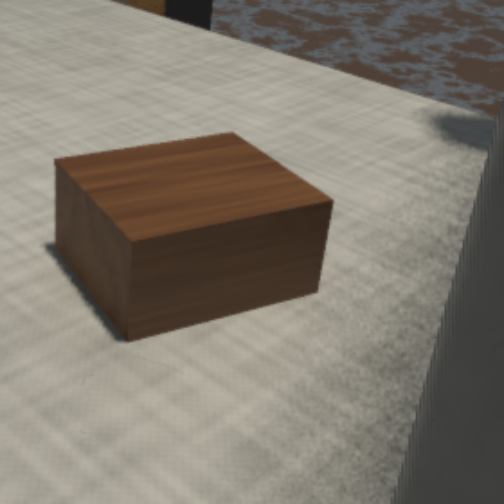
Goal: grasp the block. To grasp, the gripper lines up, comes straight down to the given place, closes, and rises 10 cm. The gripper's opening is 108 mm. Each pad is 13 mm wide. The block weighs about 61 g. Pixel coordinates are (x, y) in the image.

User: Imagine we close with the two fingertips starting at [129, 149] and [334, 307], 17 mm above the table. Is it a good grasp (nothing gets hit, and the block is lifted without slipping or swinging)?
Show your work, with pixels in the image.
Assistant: Way in: clear.
The fingers overlap it by 14 mm from their tips.
Width at the pads: 53 mm
Once gripped, the pads press on it head-on.
Weight: about 61 g
Center of mass: [185, 225], 10 mm horizontally from the middle of where it's gripped
The pads can hold that.
Answer: Yes
